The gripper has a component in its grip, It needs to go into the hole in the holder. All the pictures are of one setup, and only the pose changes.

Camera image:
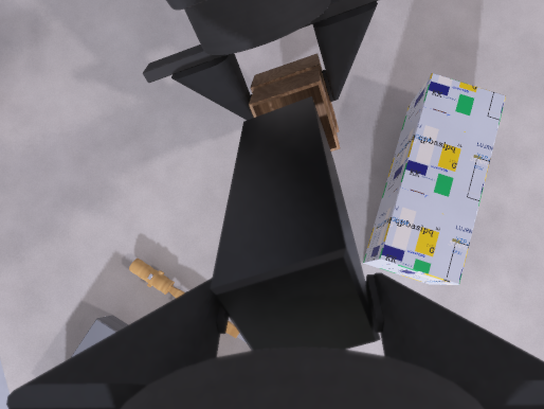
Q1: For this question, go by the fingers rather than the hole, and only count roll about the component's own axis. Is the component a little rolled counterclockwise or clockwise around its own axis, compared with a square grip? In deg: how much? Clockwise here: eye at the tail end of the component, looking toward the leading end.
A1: 19° counterclockwise
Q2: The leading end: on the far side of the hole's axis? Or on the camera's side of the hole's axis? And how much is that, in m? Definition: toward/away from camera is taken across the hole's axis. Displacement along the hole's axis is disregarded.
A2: 0.001 m to the far side
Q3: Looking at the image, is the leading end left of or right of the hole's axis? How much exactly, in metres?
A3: 0.003 m left
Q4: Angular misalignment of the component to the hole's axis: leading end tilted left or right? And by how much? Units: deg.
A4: 2° left
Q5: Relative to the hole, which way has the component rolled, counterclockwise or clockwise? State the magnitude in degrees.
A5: 2° counterclockwise
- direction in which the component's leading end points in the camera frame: [-0.04, -0.56, 0.83]

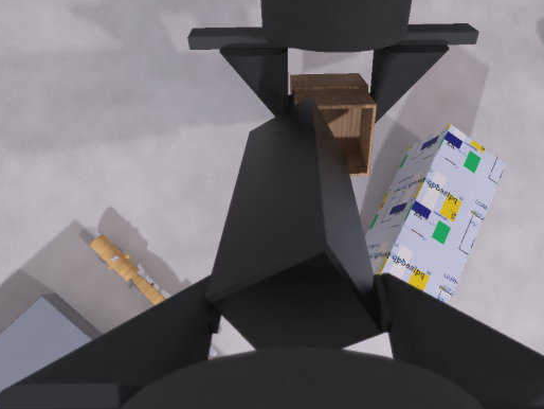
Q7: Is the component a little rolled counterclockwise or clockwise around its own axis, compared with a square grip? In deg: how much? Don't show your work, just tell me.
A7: 30° counterclockwise
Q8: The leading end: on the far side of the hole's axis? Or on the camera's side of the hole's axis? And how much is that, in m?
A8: 0.005 m to the camera's side
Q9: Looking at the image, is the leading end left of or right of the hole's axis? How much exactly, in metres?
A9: 0.017 m left
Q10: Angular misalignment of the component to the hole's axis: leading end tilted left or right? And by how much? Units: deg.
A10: 3° right
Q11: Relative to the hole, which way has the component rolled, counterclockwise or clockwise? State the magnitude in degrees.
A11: 30° counterclockwise
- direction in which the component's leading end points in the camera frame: [0.00, -0.55, 0.84]

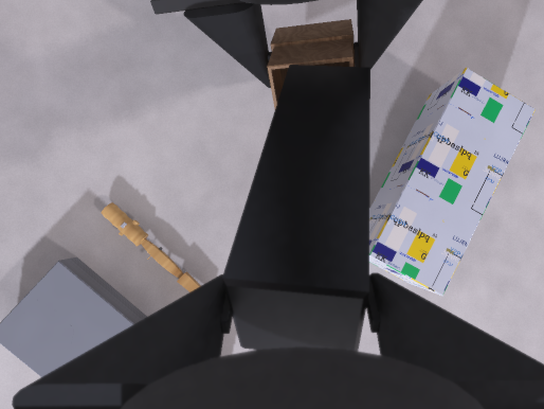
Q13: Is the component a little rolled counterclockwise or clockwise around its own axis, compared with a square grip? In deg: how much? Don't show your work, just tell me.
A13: 1° counterclockwise
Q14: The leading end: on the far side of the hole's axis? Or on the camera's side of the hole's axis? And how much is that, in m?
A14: 0.002 m to the camera's side
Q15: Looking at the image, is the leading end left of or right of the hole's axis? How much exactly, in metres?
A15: 0.006 m right
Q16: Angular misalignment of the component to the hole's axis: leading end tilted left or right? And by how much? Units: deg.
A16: 4° right
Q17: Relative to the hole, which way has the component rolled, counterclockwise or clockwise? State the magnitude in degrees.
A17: 7° clockwise
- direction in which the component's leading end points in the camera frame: [0.13, -0.71, 0.69]

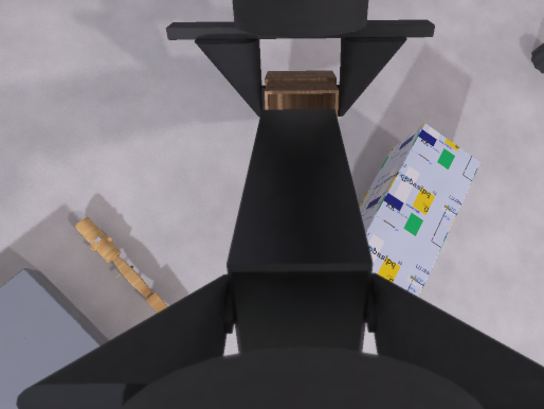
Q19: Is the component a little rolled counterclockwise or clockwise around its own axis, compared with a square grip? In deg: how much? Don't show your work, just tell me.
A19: 0°
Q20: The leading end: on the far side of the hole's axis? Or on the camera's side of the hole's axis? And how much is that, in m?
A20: 0.002 m to the far side
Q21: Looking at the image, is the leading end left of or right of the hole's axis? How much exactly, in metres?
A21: 0.002 m left
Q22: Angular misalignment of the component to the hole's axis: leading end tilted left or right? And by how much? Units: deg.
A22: 1° right
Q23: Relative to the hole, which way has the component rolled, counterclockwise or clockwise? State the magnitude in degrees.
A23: 0°
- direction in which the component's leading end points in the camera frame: [0.00, -0.55, 0.84]

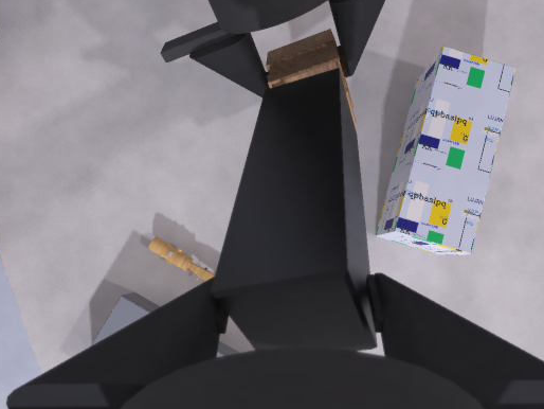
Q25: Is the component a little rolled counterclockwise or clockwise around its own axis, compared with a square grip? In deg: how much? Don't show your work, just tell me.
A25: 18° counterclockwise
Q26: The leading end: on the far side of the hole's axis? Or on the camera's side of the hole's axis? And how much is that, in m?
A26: 0.007 m to the camera's side
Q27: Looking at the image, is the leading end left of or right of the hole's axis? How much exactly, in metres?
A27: 0.001 m left
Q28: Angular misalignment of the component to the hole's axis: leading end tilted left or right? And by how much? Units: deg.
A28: 6° right
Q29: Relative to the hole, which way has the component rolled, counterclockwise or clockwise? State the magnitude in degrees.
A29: 1° clockwise
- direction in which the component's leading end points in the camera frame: [0.06, -0.67, 0.74]

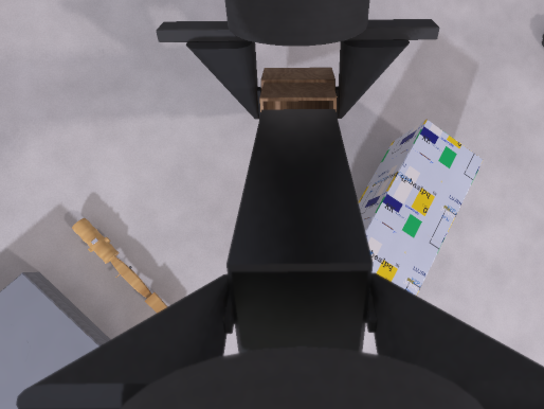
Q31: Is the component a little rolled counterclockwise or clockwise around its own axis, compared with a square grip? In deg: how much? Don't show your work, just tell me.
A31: 0°
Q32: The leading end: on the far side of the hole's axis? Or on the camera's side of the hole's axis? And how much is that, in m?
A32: 0.000 m
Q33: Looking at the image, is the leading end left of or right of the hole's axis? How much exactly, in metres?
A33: 0.000 m
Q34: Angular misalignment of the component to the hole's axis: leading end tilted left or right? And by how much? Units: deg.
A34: 0°
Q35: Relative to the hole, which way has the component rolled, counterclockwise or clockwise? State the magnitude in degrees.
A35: 0°
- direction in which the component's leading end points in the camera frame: [0.00, -0.55, 0.84]

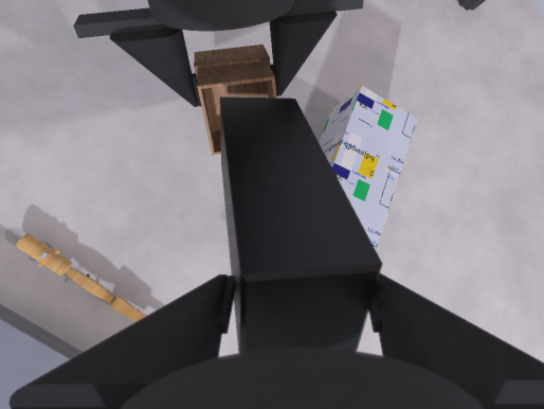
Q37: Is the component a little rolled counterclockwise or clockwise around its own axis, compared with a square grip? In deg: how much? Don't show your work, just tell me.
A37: 6° clockwise
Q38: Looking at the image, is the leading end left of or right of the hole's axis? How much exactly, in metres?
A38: 0.005 m right
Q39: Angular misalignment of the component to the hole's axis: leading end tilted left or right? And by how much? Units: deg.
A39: 0°
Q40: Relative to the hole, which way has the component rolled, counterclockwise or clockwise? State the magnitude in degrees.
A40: 9° clockwise
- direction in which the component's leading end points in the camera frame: [-0.20, -0.59, 0.78]

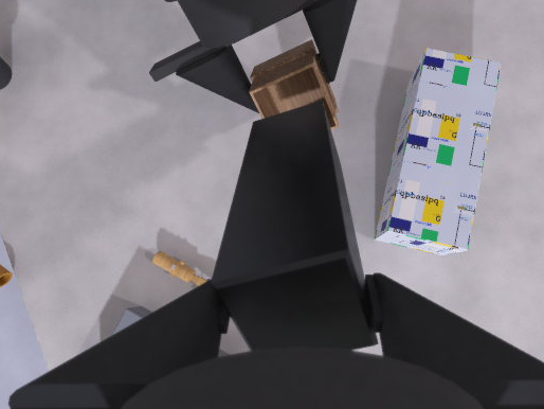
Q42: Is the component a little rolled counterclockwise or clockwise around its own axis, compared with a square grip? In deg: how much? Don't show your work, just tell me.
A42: 17° counterclockwise
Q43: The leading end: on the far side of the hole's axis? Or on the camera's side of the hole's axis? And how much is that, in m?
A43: 0.006 m to the far side
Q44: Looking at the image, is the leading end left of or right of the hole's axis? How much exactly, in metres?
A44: 0.002 m right
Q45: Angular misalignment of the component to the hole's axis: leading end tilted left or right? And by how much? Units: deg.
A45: 0°
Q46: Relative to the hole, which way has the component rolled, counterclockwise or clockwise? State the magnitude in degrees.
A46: 6° clockwise
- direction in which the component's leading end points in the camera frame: [0.00, -0.55, 0.84]
